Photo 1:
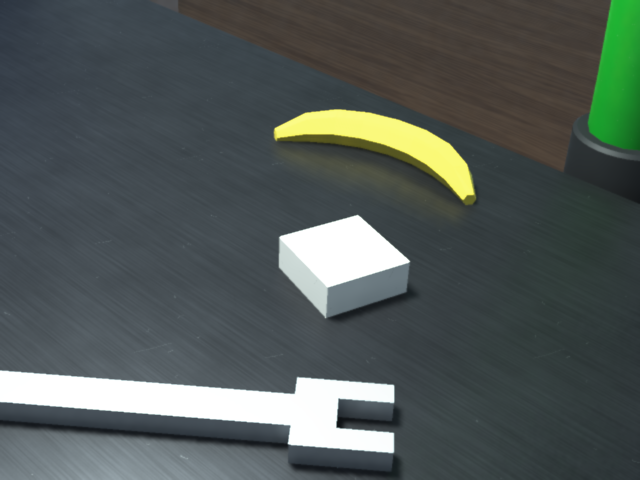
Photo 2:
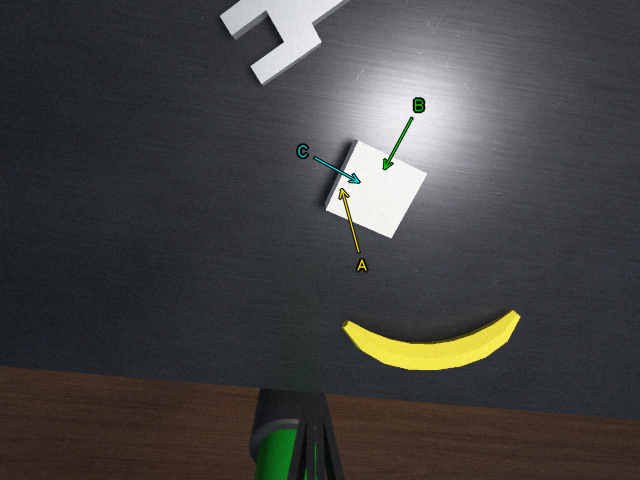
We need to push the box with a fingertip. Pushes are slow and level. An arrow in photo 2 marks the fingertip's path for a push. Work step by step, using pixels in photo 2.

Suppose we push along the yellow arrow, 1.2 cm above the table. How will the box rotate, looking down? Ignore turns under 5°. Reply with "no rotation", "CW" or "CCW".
Center of mass: [373, 189]
Path: [358, 252] to [341, 189]
Looking along the push, its line passes 2.5 cm left of the center of mass.
Pushing on the left turns it clockwise.
Answer: CW
